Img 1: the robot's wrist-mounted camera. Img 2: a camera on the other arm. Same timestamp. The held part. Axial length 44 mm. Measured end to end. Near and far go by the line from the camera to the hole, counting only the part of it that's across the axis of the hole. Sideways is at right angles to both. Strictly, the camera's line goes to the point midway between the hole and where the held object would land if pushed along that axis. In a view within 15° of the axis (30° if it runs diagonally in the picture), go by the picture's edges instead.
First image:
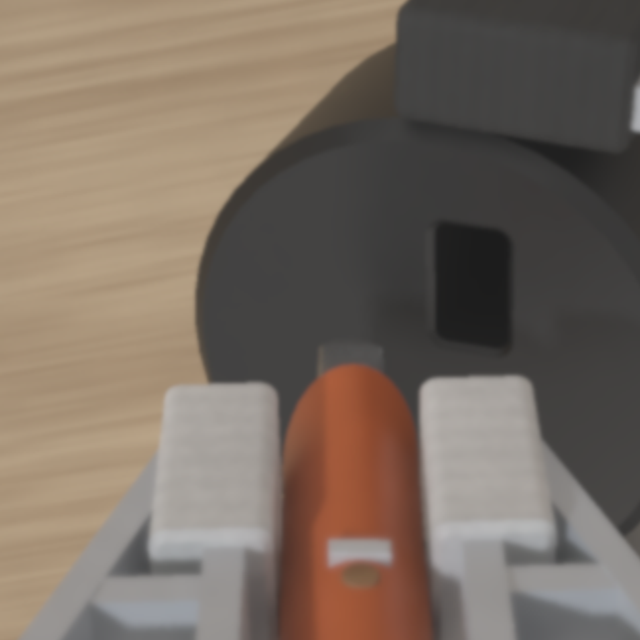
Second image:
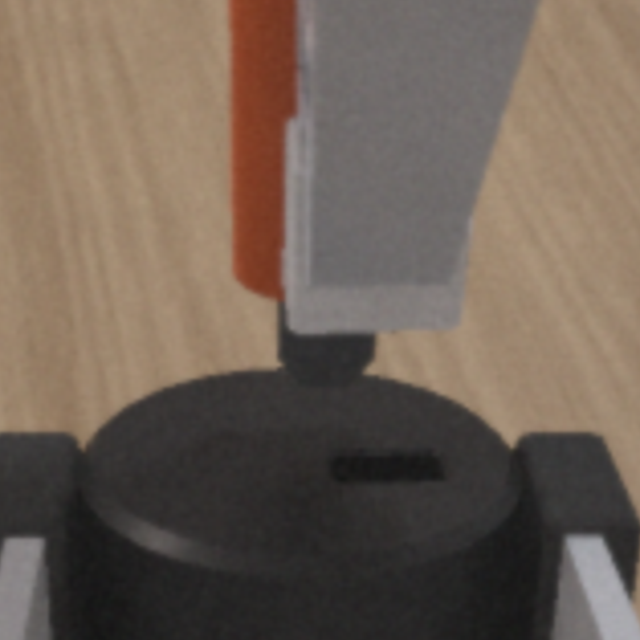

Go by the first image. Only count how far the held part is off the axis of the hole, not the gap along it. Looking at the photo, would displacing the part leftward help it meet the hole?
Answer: No

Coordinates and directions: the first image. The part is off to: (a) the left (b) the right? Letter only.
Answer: a

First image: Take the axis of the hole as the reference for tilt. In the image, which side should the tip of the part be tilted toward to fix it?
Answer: Right

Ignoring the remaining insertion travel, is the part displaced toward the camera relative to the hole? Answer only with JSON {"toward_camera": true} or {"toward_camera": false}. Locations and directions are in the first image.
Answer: {"toward_camera": false}

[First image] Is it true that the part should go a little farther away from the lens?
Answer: No

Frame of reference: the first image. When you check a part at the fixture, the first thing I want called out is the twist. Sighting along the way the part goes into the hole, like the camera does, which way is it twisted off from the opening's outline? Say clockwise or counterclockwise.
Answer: clockwise

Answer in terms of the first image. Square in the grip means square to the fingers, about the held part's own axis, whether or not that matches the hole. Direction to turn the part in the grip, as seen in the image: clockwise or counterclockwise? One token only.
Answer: counterclockwise

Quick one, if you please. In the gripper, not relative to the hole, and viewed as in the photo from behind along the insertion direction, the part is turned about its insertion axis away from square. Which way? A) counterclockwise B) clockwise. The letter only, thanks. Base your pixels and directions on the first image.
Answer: B
